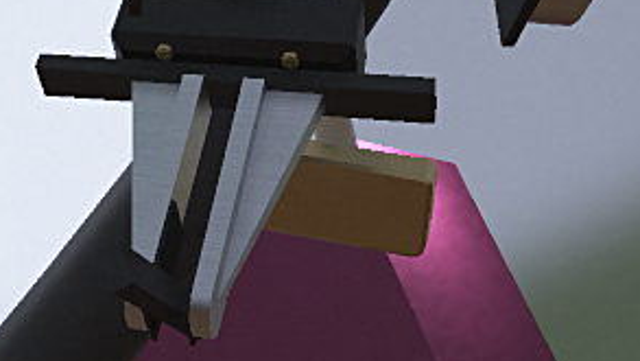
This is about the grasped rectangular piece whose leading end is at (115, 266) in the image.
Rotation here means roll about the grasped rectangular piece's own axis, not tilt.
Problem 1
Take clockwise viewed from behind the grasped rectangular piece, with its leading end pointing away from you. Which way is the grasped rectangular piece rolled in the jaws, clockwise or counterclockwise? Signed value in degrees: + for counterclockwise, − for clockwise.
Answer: -29
